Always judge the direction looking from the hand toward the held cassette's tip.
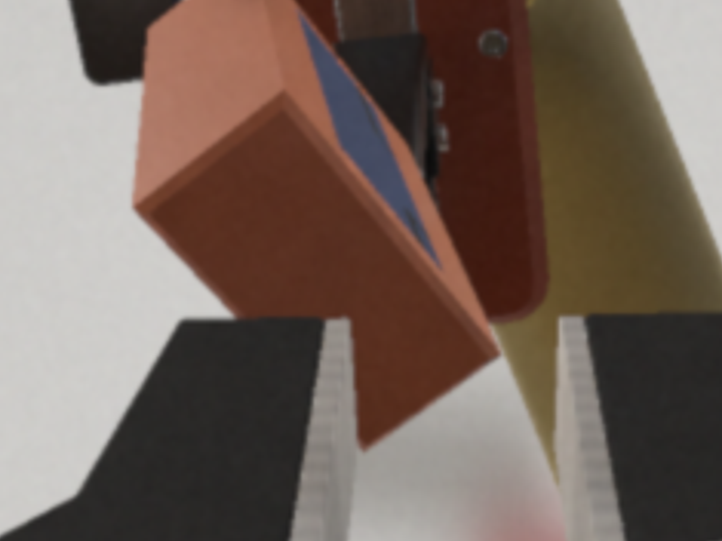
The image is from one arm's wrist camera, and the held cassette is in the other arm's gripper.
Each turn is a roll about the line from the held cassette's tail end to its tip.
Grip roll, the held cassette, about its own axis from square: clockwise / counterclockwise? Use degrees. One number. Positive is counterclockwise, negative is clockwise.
-29
